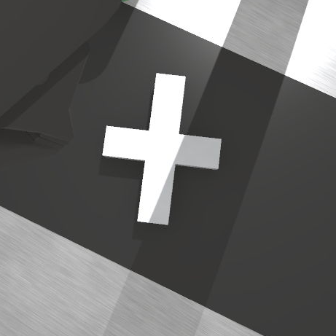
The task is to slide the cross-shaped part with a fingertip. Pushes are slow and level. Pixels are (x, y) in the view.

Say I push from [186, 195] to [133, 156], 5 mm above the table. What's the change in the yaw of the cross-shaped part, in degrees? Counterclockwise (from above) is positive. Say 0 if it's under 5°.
-38
